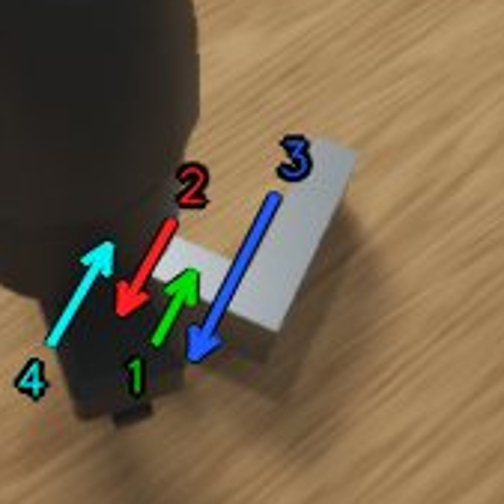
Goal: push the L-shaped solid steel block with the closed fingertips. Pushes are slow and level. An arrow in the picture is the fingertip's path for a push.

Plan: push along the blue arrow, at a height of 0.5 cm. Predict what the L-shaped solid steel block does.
It slides along with almost no turn.
